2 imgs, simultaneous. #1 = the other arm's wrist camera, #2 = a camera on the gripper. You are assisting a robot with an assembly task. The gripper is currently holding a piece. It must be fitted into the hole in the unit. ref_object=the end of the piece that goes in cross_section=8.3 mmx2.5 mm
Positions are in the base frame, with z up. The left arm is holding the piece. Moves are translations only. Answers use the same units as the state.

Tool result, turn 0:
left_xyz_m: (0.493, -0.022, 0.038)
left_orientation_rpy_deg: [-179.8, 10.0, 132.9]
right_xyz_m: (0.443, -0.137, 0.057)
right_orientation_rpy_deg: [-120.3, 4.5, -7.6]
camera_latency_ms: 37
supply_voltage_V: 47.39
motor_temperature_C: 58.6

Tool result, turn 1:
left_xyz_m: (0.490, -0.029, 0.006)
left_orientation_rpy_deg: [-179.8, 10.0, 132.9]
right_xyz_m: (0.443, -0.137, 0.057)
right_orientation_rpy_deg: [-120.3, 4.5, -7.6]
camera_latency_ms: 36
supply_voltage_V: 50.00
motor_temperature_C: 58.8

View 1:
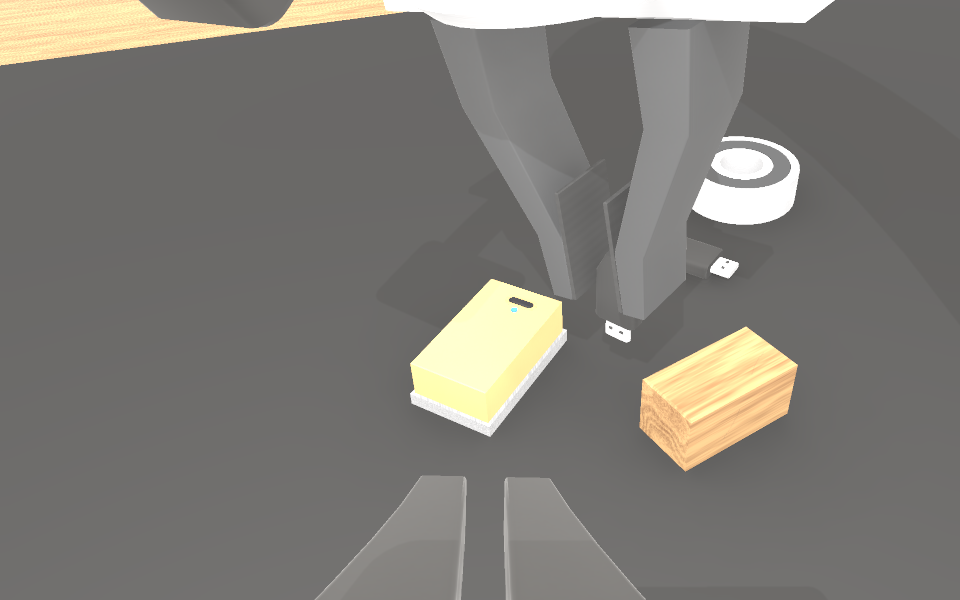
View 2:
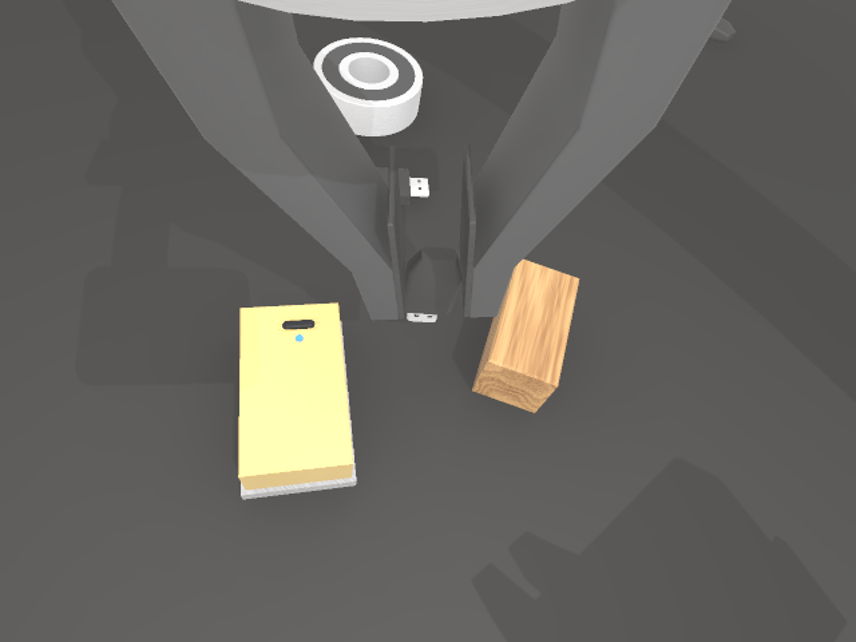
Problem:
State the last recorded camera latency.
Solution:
36 ms

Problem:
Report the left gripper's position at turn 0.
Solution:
(0.493, -0.022, 0.038)

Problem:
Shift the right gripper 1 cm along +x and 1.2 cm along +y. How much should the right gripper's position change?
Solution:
(0.010, 0.012, 0.000)

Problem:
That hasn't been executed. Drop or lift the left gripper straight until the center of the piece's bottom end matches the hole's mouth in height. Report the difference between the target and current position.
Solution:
(0.000, 0.000, 0.000)
